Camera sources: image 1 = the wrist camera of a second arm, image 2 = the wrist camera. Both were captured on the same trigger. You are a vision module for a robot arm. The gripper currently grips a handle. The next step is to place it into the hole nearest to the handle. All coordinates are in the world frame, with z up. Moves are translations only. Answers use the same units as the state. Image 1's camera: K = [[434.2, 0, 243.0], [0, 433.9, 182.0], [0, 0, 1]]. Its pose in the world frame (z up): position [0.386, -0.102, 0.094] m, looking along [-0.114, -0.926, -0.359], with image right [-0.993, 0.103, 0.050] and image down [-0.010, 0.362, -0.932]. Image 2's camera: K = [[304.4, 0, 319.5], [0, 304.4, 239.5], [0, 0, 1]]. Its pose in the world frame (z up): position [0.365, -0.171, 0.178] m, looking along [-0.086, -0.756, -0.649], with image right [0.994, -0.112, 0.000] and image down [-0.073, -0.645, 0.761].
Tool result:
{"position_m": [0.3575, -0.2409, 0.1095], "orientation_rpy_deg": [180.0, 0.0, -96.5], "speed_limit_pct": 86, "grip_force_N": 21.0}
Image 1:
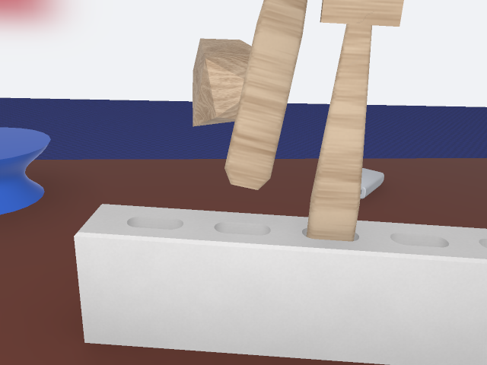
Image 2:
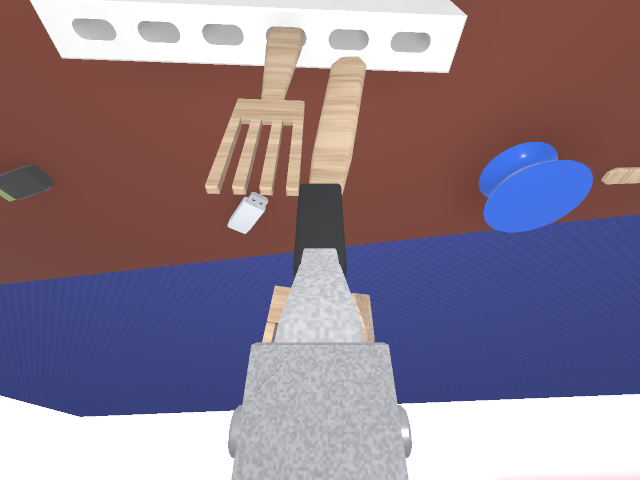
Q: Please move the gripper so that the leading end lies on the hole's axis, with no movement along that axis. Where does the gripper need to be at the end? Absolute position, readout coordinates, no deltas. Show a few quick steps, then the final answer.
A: Now at [0.3575, -0.2409, 0.1095]
Move by [0.0003, 0.0033, 0.0000]
x: 0.3575 + 0.0003 = 0.3578
y: -0.2409 + 0.0033 = -0.2376
z: 0.1095 + 0.0000 = 0.1095
Answer: [0.3578, -0.2376, 0.1095]

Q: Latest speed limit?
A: 86%
